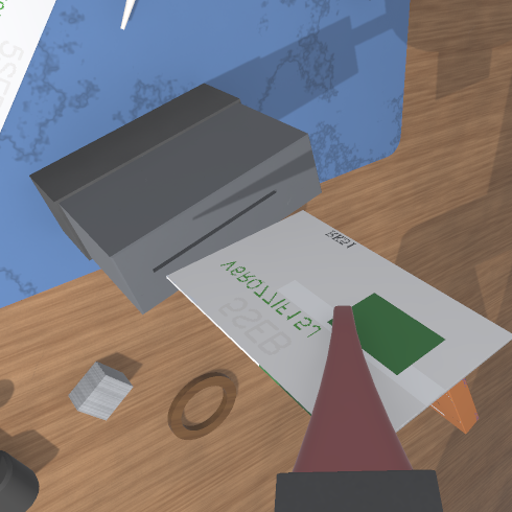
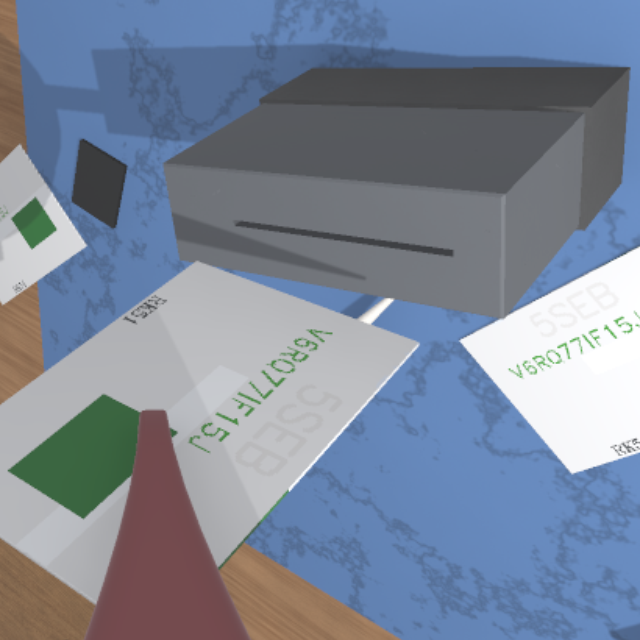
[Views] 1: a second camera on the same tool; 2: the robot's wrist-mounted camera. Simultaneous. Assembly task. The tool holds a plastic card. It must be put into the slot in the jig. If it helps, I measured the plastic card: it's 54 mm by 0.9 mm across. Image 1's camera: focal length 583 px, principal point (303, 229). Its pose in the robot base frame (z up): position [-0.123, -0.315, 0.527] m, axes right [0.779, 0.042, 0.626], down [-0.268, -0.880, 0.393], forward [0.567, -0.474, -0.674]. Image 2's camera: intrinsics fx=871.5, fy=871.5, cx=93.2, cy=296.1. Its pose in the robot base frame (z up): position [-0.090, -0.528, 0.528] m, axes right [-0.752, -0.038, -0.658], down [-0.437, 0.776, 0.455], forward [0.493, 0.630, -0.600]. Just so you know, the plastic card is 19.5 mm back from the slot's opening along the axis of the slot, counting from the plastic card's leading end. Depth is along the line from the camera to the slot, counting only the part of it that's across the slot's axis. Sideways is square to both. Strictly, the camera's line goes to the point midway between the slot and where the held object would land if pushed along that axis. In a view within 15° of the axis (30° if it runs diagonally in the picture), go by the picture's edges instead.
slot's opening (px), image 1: (218, 228)
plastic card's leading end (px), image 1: (239, 241)
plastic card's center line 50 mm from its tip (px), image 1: (340, 316)
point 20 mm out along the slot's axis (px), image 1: (249, 252)
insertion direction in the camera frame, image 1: [-0.63, -0.39, 0.67]
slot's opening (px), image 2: (333, 236)
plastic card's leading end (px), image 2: (299, 299)
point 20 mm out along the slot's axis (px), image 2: (287, 275)
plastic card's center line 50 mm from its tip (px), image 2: (157, 424)
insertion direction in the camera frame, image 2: [0.66, -0.46, 0.60]
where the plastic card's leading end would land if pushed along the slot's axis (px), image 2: (342, 260)
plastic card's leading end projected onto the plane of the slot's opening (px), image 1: (208, 219)
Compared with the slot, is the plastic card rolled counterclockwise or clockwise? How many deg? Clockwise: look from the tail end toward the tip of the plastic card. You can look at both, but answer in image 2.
clockwise, 10°
